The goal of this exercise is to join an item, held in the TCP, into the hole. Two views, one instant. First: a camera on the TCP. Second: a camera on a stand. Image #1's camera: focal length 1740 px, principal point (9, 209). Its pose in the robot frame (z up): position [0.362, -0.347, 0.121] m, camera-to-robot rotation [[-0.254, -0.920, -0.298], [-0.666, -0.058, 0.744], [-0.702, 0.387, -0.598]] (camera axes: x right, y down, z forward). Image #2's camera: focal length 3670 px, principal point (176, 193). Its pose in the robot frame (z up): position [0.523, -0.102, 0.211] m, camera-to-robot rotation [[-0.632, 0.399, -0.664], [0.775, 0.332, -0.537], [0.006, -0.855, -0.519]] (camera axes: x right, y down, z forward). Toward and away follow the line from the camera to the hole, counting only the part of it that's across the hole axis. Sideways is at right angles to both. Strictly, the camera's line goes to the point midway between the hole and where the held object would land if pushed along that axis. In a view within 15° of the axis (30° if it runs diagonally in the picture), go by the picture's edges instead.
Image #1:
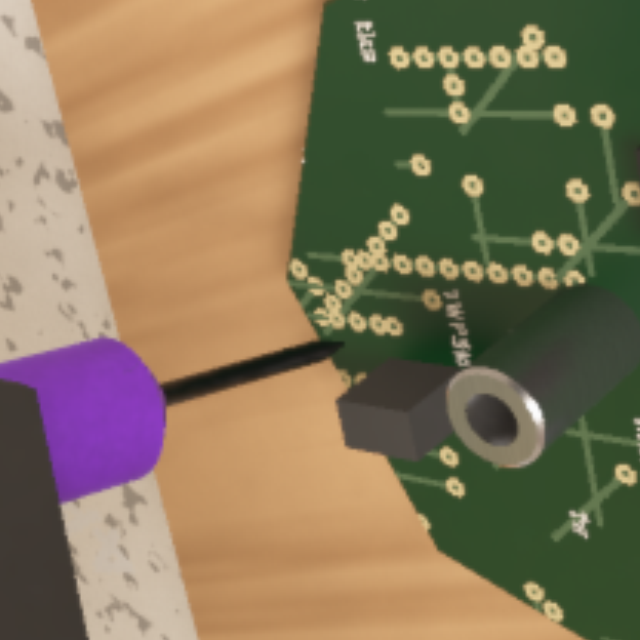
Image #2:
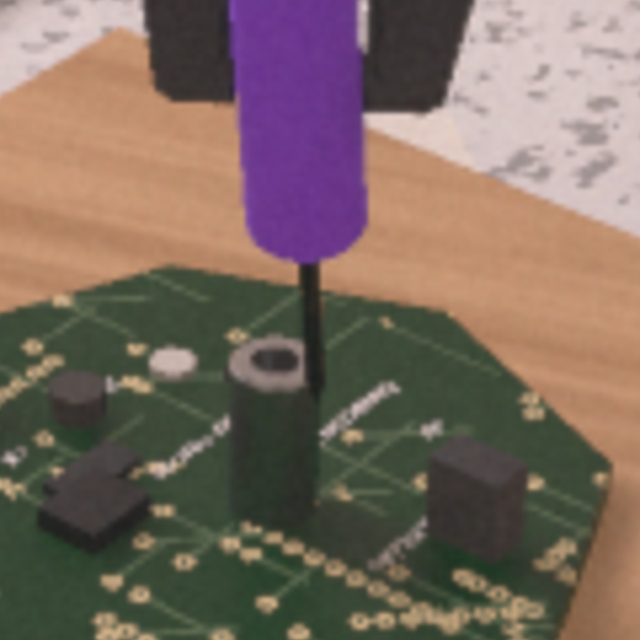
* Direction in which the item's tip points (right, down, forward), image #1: [0.80, -0.15, 0.57]
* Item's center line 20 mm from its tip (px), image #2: (307, 246)
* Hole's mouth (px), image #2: (275, 360)
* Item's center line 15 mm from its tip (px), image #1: (203, 383)
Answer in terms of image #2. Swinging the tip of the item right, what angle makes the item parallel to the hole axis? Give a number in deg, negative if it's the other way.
-3.4
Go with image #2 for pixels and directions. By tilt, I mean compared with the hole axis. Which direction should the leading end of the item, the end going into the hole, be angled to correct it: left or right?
left
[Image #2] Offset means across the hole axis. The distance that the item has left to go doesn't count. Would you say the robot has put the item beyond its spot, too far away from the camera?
No
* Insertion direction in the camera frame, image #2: [-0.01, 0.85, 0.52]
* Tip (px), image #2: (316, 401)
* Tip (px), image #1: (343, 343)
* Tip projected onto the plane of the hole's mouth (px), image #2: (315, 433)
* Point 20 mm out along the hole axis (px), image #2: (280, 173)
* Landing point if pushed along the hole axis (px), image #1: (368, 325)
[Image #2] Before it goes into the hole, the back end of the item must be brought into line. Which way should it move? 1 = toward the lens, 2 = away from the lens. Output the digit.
2
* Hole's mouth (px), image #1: (491, 420)
